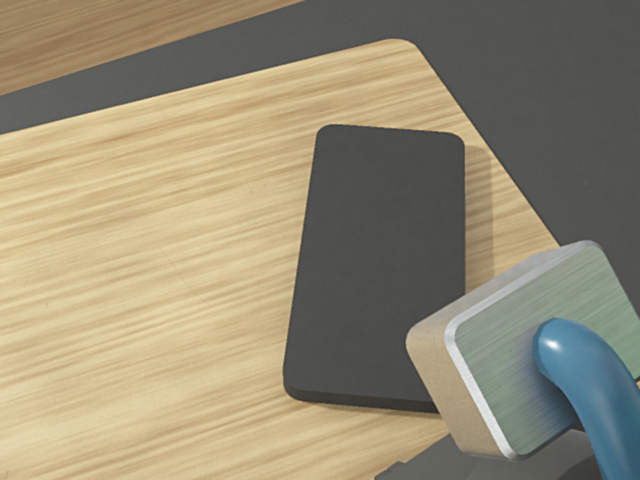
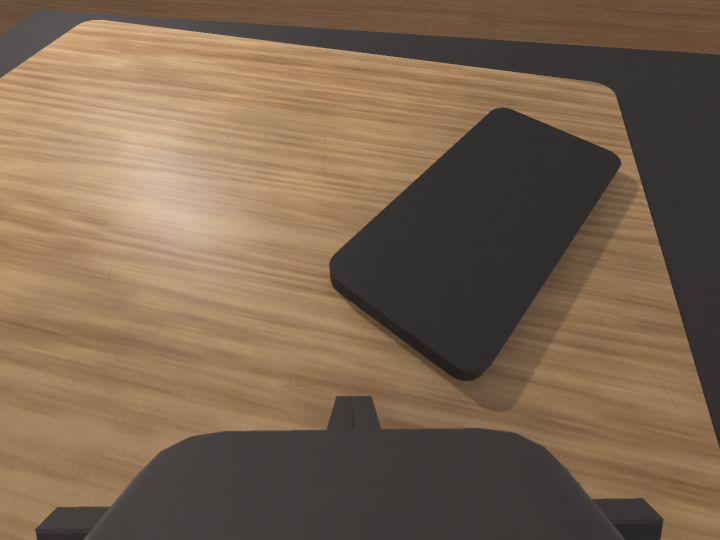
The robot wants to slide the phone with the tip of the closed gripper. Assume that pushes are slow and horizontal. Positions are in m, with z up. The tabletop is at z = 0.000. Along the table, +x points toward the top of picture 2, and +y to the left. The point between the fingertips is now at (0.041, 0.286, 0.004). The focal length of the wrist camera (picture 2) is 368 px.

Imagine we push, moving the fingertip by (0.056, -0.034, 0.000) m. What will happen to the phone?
It slides along with almost no turn.

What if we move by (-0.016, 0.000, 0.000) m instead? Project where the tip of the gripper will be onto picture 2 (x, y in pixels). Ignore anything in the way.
(353, 471)

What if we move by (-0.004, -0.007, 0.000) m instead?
(377, 427)

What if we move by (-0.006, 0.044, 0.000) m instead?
(213, 432)

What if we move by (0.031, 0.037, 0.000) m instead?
(254, 325)
